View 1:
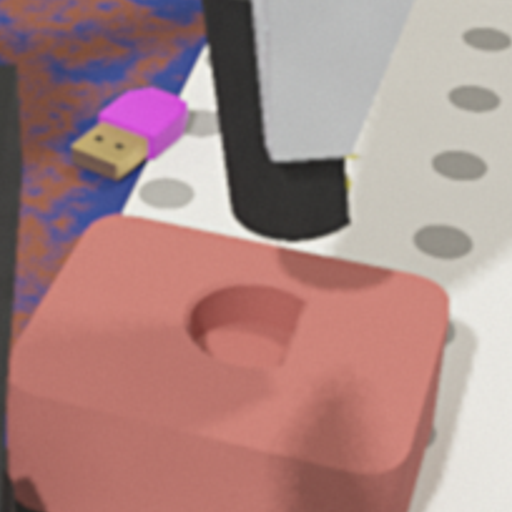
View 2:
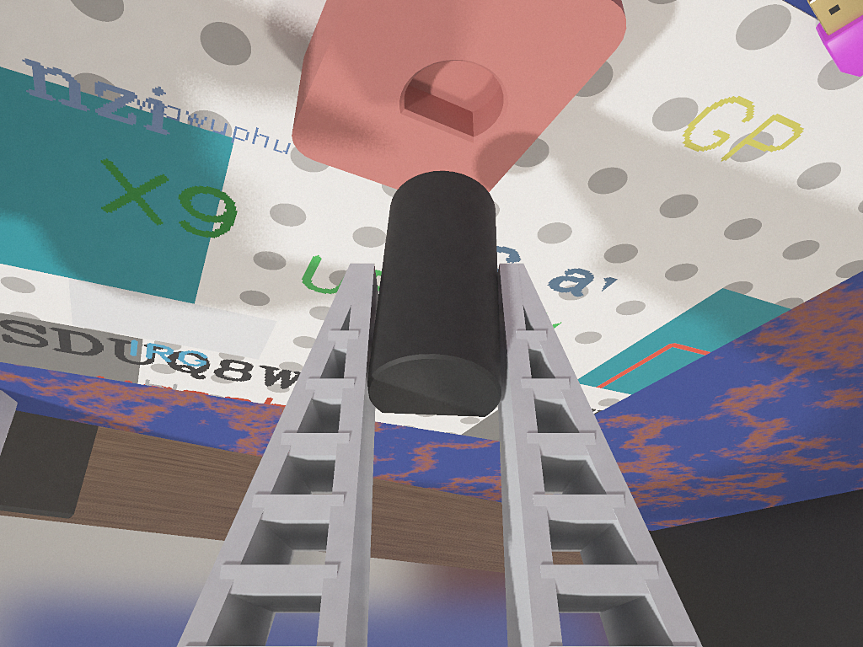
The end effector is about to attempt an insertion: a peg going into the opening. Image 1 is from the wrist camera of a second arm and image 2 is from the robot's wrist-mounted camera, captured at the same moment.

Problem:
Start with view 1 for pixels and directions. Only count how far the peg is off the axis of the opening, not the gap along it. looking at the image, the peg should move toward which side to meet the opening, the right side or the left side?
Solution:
the left side

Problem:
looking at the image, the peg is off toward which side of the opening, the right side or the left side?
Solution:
the right side

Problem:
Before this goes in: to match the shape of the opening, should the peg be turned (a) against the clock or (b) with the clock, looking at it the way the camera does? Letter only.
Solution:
b

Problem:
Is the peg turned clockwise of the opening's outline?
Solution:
No.

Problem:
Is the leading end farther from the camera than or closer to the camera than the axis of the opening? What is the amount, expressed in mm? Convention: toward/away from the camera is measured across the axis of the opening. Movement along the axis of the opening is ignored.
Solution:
Closer, 1 mm

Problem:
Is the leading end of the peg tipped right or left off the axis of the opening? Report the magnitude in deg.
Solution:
Right, 8 degrees

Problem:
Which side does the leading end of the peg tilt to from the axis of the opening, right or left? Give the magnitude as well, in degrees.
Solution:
Right, 8 degrees
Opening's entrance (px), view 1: (255, 320)
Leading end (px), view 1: (298, 199)
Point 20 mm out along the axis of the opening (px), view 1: (262, 223)
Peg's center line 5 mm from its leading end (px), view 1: (295, 174)
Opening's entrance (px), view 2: (453, 106)
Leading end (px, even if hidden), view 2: (442, 212)
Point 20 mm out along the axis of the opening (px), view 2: (455, 174)
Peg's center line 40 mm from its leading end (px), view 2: (434, 371)
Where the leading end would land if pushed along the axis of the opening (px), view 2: (441, 123)
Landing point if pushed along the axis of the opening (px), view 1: (287, 328)
